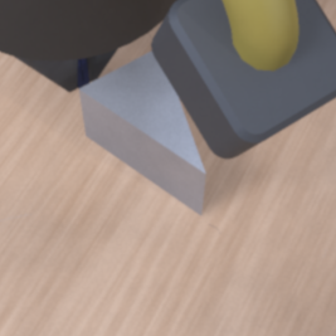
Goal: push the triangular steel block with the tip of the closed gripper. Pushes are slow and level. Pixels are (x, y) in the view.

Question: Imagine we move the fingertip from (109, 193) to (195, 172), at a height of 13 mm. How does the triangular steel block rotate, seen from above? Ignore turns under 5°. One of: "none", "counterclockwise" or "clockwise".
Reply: counterclockwise
